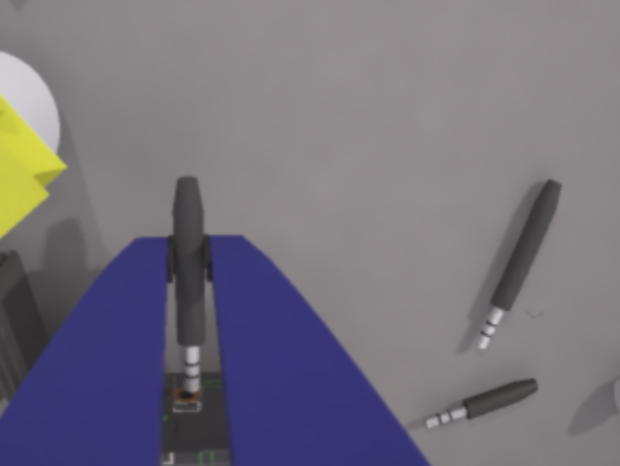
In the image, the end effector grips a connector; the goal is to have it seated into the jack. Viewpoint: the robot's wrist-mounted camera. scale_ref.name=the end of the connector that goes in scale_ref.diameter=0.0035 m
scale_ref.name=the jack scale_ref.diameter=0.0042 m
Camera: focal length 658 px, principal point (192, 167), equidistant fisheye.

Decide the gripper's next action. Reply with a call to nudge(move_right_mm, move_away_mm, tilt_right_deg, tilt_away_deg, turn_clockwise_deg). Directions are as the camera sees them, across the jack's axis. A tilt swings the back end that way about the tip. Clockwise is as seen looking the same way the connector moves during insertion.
nudge(-1.6, 4.3, 0, -1, 0)
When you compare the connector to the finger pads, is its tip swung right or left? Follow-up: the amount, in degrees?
0 degrees
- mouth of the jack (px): (186, 394)
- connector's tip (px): (192, 389)
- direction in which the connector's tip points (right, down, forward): [0.02, 0.97, 0.24]
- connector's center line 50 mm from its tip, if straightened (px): (186, 194)
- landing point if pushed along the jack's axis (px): (192, 404)
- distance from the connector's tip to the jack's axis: 4.6 mm
